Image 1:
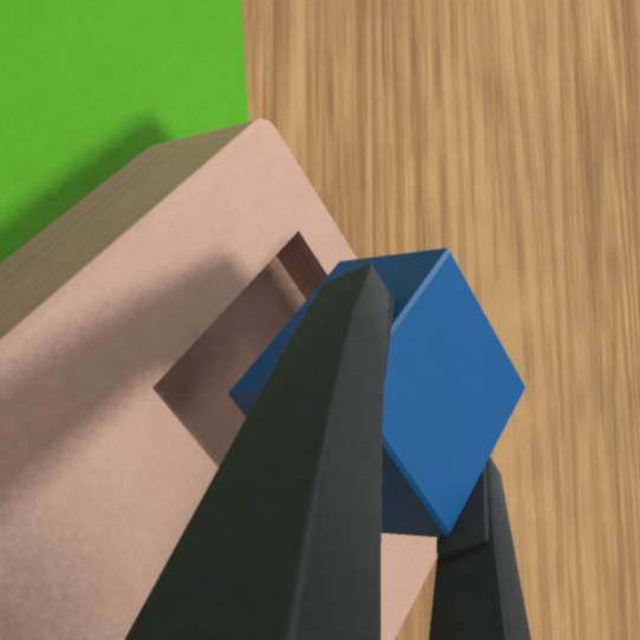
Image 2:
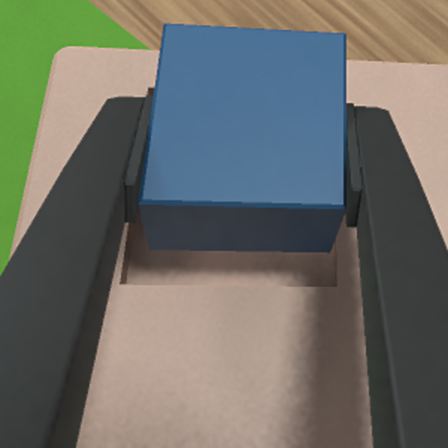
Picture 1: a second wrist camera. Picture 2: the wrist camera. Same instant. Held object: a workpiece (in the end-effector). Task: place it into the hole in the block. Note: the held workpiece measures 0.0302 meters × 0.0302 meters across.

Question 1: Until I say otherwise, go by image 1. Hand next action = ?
It's lined up and straight, so slide it straight in.

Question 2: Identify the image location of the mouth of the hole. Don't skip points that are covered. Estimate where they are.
(294, 386)

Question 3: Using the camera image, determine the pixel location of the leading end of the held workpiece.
(333, 391)

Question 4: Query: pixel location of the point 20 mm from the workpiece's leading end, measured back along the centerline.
(430, 389)

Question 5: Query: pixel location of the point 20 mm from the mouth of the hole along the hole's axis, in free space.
(385, 382)

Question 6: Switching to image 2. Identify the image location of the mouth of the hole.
(237, 182)

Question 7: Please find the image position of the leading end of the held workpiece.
(246, 166)

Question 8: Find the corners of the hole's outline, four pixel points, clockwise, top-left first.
(148, 87), (338, 95), (337, 286), (119, 284)

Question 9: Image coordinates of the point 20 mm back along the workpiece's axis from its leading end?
(250, 120)

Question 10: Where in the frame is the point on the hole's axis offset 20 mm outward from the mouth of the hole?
(239, 139)

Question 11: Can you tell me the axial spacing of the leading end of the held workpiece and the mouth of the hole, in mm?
8 mm

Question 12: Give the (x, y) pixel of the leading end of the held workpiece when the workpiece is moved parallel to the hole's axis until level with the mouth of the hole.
(245, 182)

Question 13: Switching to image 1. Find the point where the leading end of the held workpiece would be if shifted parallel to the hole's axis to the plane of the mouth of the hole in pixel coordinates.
(298, 392)
